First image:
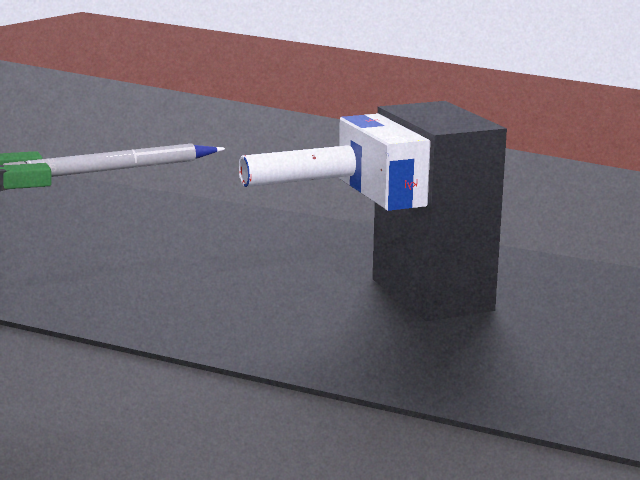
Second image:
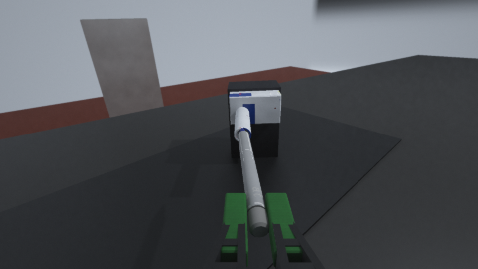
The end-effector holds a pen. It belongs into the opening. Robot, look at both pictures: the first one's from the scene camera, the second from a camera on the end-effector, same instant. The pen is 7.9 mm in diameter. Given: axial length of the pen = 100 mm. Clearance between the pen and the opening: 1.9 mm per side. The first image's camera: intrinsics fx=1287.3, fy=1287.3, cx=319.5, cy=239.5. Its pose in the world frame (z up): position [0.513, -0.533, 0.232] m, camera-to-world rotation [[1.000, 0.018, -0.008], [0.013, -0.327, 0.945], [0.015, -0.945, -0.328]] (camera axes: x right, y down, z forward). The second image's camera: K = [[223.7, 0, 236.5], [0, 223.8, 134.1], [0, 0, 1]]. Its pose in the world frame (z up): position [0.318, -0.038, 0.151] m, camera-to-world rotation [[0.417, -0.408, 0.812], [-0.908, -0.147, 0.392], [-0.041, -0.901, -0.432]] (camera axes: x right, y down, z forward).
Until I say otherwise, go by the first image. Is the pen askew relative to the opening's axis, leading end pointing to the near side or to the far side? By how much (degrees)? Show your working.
Leading end at (224, 148)
50 mm back along its center line: (117, 160)
If it were straight, that would be at (115, 158)
The difference has a component of 1.7 px to the near side
At about 0.54 px/mm, that's 1.7 / 0.54 = 3.1 mm
Its rear end leans asin(3.1 / 50) = 4° that way, so its leading end points to the far side
So: far side, 4°

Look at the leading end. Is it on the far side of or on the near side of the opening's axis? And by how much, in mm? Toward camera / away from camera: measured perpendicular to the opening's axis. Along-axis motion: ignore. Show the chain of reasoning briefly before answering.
The first image: leading end at (224, 148), opening at (243, 171)
The second image: leading end at (241, 127), opening at (242, 135)
Let g be the gap along the axis, d the offset away from the first image's camera, and s the offset downward in the first image
s ≈ -11.1 mm
In the first image it looks 7.5 mm out along the axis: 0.95 g + 0.32 d = 7.5
In the second image it looks -0.6 mm across the axis (right is positive): -0.95 d + 0.3 s = -0.6
Solving: g = 8.9 mm, d = -2.9 mm
So: near side, 2.9 mm
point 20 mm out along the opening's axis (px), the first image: (201, 175)
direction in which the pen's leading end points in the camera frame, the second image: [-0.05, -0.43, 0.90]
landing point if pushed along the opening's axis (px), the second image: (241, 122)
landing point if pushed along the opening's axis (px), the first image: (243, 146)

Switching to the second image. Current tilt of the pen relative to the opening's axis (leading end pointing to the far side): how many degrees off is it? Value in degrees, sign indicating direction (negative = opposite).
0

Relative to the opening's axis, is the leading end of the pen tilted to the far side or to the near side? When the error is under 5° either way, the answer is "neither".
neither
